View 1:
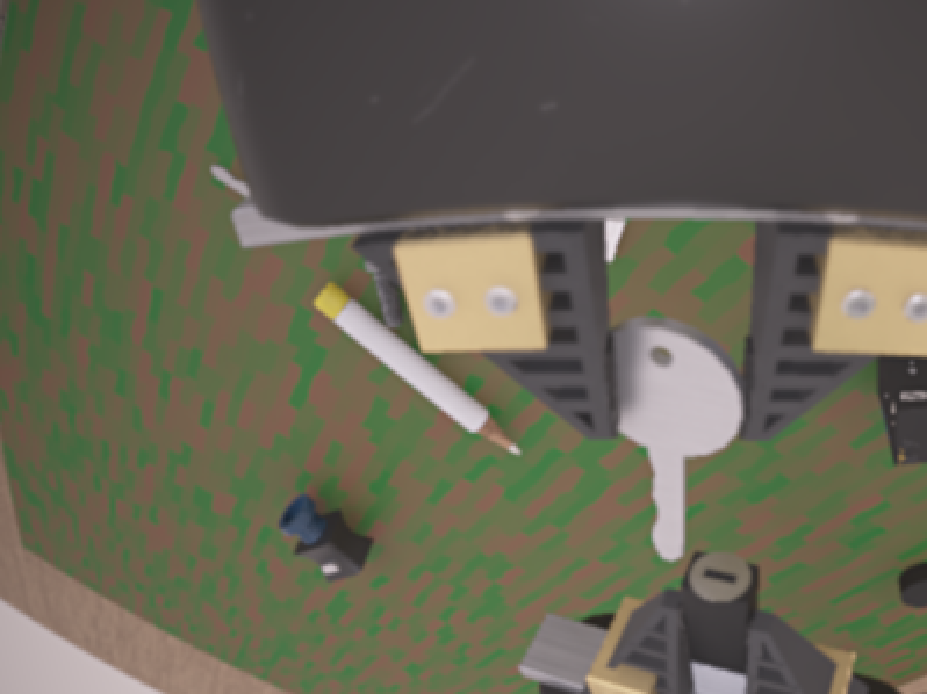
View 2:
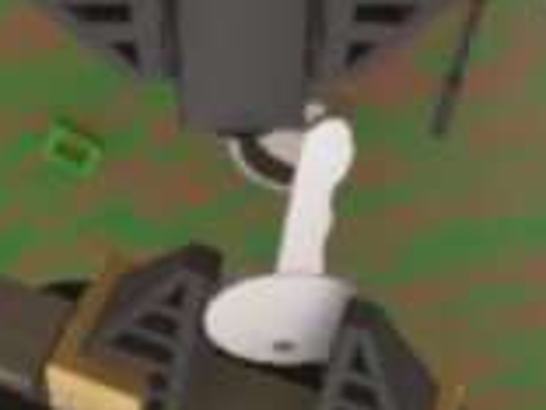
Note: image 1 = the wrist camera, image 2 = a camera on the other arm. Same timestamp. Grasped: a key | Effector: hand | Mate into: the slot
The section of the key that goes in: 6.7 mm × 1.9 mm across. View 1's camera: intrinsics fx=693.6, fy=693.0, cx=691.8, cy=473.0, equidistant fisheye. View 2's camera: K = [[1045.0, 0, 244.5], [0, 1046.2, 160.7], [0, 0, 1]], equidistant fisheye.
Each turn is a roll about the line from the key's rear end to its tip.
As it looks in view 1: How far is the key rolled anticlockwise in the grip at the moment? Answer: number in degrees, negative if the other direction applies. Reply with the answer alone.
-19.8
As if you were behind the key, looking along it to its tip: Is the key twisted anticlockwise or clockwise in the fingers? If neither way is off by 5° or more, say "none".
Clockwise
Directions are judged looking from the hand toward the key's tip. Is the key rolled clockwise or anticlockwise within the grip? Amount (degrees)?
Clockwise, 19.8°
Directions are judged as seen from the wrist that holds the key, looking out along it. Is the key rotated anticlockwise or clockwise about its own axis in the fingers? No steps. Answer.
Clockwise
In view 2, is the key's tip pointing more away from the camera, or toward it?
Toward
